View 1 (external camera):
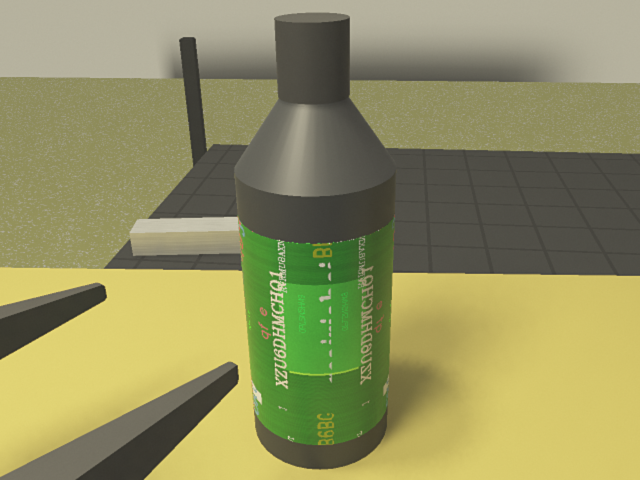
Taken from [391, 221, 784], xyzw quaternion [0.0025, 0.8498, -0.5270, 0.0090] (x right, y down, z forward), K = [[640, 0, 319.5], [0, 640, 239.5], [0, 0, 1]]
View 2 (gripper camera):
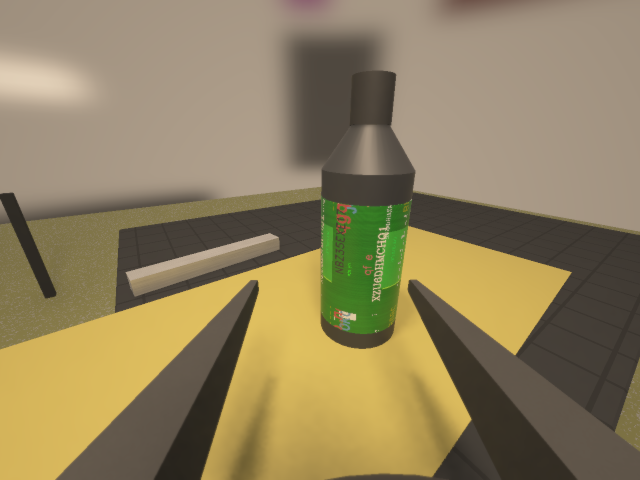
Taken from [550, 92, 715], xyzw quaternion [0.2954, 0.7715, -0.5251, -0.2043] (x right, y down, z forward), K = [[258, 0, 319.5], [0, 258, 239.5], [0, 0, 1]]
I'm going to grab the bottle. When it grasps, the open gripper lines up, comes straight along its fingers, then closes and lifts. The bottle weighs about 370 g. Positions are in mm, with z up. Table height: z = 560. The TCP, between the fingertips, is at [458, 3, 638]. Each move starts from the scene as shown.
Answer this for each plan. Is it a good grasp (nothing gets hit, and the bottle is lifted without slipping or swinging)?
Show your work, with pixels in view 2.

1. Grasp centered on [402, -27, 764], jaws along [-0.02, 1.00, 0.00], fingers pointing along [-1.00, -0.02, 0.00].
Open fingertips: [321, 65] and [440, 33]
Their height above the table: 204 mm
Way in: clear.
Between the pads: nothing. They close 8 mm to the side of it.
Answer: No.

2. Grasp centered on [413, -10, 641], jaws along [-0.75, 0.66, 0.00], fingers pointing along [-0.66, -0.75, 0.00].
Open fingertips: [305, 250] and [426, 250]
Their height above the table: 81 mm
Way in: clear.
The fingers overlap it by 8 mm from their tips.
They meet a corner or a slope.
That's too steep for friction to hold.
Answer: No.

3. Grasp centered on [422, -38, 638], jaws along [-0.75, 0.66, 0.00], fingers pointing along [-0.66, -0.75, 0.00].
Open fingertips: [273, 247] and [384, 247]
Their height above the table: 78 mm
Way in: a finger hits the bottle at [391, 254].
Answer: No.
